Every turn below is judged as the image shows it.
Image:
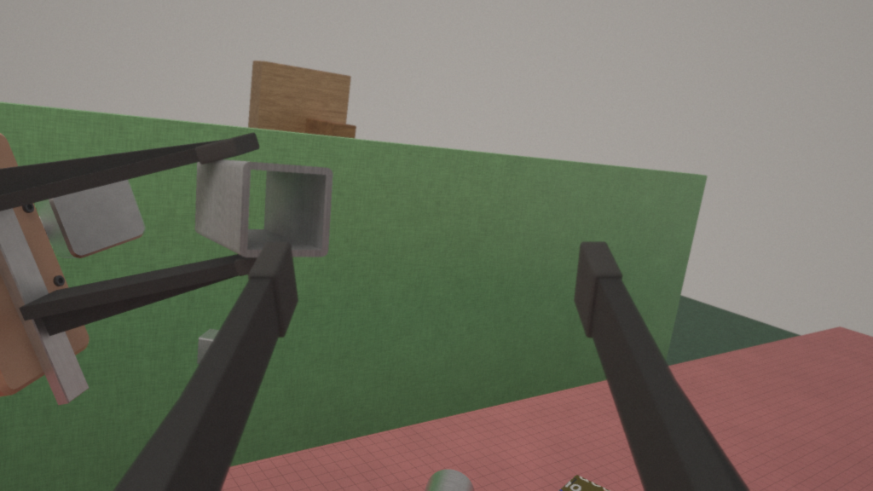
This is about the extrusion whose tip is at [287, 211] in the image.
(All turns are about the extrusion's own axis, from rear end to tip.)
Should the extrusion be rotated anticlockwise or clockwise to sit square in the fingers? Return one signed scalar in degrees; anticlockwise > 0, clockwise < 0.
20
